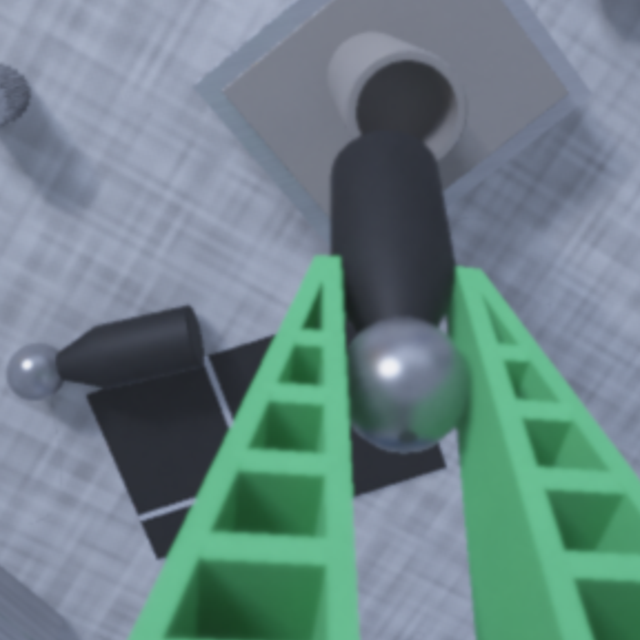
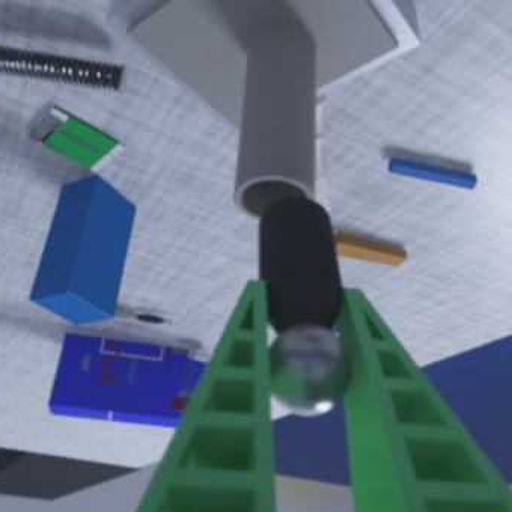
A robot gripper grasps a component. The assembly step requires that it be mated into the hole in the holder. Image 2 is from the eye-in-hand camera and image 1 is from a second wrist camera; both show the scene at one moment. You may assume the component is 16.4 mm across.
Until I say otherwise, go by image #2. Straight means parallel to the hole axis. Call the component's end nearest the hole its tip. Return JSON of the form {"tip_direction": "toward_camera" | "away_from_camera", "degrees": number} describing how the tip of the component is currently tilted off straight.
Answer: {"tip_direction": "away_from_camera", "degrees": 22}
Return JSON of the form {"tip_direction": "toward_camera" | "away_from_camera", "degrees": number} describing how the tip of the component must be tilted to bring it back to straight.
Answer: {"tip_direction": "toward_camera", "degrees": 22}
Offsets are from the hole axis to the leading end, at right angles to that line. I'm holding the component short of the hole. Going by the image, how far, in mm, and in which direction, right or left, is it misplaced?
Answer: 5.1 mm, right
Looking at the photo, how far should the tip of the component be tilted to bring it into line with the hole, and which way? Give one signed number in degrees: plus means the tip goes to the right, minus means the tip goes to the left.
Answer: 3°
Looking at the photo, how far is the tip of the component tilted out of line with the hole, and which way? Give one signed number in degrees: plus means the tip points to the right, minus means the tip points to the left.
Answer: -3°
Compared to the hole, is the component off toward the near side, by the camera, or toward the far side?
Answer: Toward the near side, 7.7 mm.
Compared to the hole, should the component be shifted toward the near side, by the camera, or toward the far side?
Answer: Toward the far side, 7.7 mm.
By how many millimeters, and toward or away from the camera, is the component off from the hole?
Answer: 7.7 mm toward the camera.
